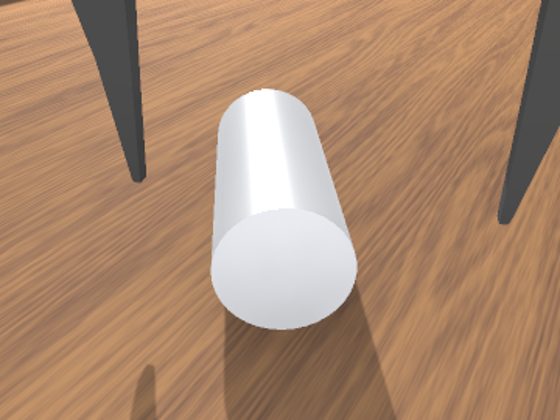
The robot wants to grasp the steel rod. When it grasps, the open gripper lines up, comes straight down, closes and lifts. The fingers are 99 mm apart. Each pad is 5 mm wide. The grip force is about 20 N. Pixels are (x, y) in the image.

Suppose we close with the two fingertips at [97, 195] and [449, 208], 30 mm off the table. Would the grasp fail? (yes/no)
yes
